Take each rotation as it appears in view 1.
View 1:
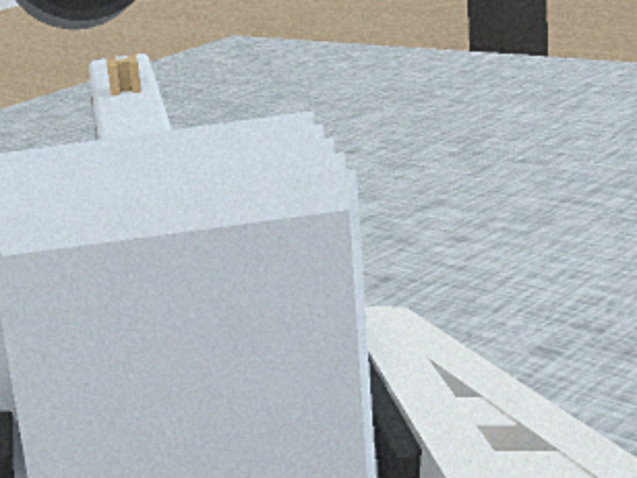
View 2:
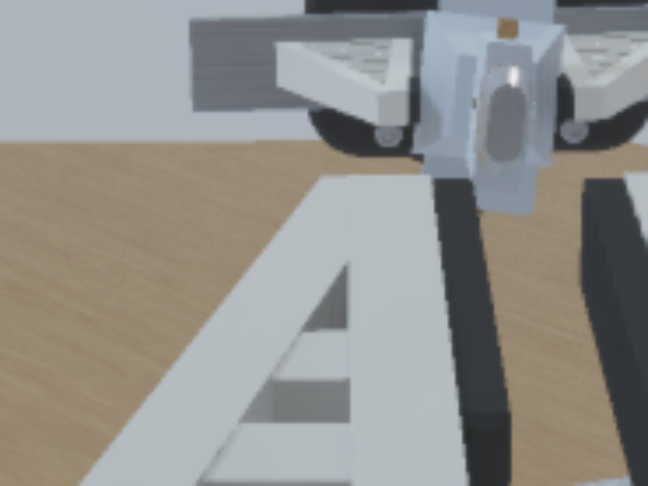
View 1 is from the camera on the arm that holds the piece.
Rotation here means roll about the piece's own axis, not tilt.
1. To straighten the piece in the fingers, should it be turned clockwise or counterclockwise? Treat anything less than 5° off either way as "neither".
clockwise
